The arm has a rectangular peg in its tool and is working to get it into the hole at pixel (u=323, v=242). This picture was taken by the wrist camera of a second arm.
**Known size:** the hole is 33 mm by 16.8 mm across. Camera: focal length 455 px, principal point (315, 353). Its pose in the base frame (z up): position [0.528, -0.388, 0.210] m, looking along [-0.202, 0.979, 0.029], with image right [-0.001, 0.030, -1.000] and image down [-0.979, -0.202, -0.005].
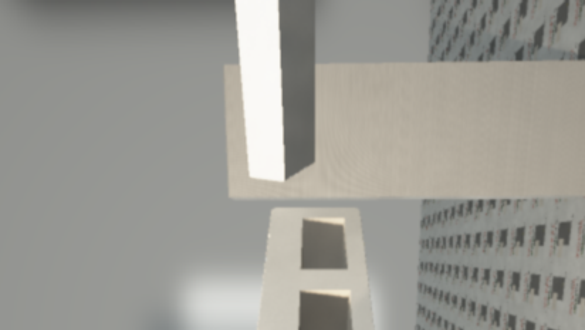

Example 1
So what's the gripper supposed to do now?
Swing the rectangular peg's back end 11 deg towards the camera, pivoting on its leading end. Roll it 23 deg counterclockwise, as seen from its back end. Shift the rectangular peg 15.4 mm right and 50.3 mm towards the camera. Then guide it straight in.
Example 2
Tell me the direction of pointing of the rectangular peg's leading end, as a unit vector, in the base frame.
[-0.91, 0.42, 0.02]
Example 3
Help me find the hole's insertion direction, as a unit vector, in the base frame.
[-0.80, 0.59, 0.02]
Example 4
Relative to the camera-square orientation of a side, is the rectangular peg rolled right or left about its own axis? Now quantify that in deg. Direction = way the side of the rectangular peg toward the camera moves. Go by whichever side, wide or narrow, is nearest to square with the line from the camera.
left, 27 deg
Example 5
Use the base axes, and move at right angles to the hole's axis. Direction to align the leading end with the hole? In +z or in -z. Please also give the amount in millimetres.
-z, 18.2 mm
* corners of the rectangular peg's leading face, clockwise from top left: (252, 177), (284, 160), (313, 163), (283, 181)
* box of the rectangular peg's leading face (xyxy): [252, 160, 313, 181]
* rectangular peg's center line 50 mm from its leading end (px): (279, 32)
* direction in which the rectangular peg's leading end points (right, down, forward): [0.00, 0.80, 0.60]
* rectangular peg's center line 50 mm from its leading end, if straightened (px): (277, 36)
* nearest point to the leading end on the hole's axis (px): (323, 234)
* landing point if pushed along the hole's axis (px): (284, 178)
